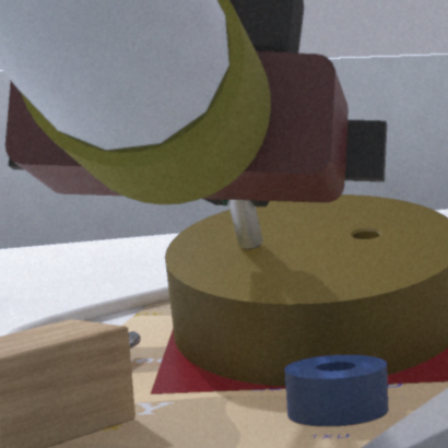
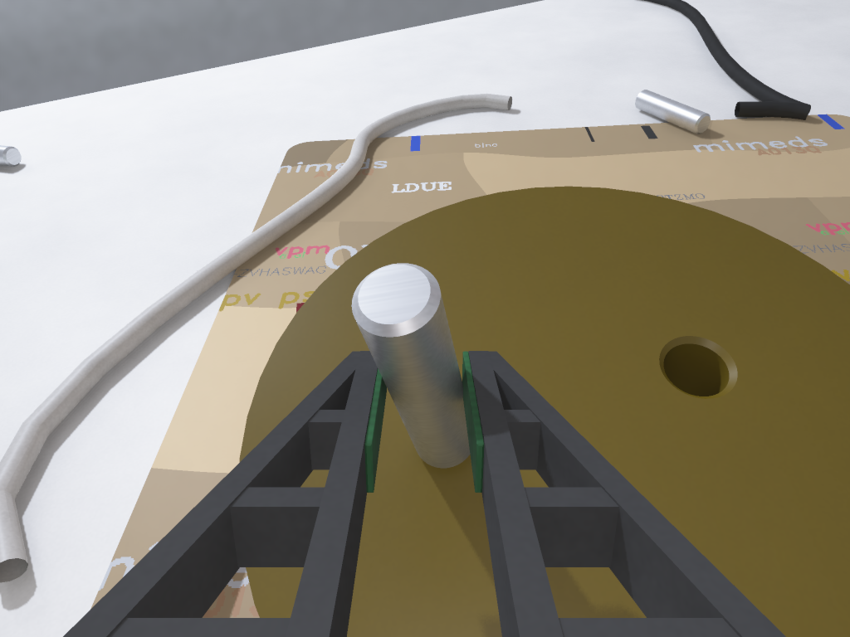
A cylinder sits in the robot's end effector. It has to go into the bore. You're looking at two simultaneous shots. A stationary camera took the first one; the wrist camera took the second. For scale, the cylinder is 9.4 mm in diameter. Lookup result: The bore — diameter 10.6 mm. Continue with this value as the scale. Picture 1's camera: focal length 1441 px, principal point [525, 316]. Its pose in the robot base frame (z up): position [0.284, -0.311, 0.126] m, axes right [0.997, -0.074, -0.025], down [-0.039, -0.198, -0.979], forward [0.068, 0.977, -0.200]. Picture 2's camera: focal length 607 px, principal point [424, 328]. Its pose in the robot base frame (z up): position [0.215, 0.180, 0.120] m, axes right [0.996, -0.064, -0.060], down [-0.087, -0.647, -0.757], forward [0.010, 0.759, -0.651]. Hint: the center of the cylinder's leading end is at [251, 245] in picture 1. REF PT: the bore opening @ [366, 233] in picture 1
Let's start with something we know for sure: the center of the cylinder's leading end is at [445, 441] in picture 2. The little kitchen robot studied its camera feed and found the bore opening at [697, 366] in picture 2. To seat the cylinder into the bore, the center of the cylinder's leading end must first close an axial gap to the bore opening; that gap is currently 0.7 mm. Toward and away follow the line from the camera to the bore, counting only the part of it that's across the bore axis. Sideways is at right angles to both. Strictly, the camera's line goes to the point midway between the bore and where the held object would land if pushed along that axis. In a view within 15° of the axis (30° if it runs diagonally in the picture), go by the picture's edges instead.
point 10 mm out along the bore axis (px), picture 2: [718, 330]
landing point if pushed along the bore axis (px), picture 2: [445, 443]
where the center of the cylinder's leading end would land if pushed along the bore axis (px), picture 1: [251, 246]
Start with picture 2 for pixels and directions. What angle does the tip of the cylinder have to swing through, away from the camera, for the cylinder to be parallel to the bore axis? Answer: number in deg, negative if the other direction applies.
-5.6
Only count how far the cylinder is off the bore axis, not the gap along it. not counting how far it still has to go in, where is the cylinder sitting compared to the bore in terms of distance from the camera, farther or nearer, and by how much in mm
nearer, 28.7 mm
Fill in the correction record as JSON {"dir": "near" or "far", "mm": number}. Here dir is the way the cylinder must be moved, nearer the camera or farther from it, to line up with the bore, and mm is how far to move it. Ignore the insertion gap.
{"dir": "far", "mm": 28.7}
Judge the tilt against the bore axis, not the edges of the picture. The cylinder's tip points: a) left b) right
b
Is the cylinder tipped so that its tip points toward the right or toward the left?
Its tip points toward the right.
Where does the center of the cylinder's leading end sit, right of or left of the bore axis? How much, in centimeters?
left, 3.40 cm
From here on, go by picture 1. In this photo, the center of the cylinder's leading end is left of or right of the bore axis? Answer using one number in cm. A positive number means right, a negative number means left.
-4.40
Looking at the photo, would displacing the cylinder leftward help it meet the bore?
No
